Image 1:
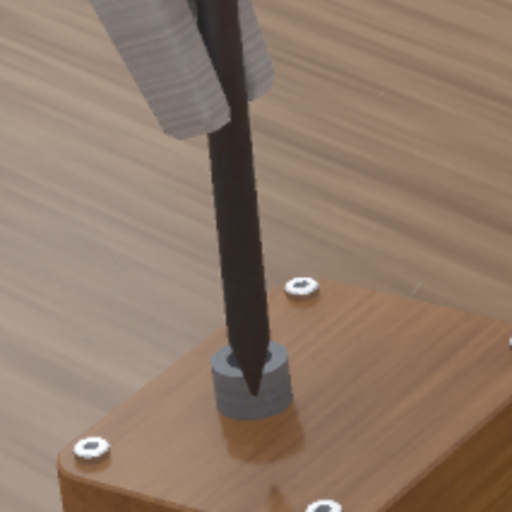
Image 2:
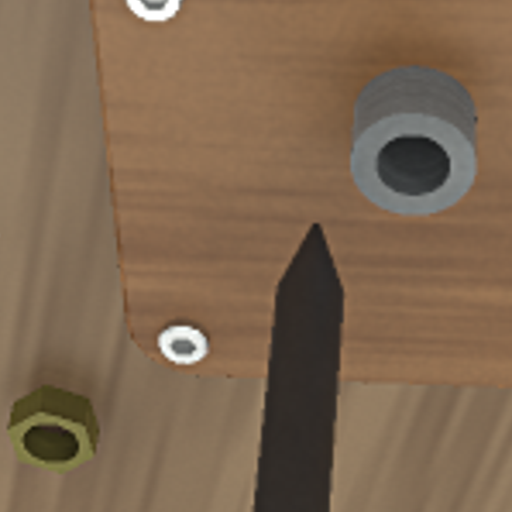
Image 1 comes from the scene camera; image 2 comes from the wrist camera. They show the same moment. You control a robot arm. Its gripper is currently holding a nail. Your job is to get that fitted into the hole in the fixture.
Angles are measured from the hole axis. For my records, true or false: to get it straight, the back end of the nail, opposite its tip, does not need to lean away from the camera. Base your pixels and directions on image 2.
True
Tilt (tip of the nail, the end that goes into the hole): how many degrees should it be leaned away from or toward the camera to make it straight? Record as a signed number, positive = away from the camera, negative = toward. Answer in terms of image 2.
1.6°
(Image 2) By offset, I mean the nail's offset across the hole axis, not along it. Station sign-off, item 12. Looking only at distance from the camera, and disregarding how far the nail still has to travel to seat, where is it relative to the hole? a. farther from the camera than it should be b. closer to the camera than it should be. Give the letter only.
a
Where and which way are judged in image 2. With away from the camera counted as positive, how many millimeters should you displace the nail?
-7 mm
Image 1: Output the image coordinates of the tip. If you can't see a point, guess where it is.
[254, 394]
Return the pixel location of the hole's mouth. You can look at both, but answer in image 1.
[249, 357]
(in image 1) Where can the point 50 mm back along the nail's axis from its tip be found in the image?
[220, 51]
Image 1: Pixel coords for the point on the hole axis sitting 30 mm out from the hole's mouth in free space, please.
[224, 156]
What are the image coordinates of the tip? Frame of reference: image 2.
[316, 226]
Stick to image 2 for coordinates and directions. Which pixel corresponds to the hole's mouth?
[413, 165]
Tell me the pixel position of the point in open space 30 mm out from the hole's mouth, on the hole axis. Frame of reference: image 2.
[403, 422]
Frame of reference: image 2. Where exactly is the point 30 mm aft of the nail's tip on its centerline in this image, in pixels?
[293, 491]
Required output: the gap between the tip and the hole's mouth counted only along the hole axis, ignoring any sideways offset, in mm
0 mm
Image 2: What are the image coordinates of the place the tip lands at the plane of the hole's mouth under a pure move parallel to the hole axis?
[316, 225]
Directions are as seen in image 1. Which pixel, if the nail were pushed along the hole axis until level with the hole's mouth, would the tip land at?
[255, 395]
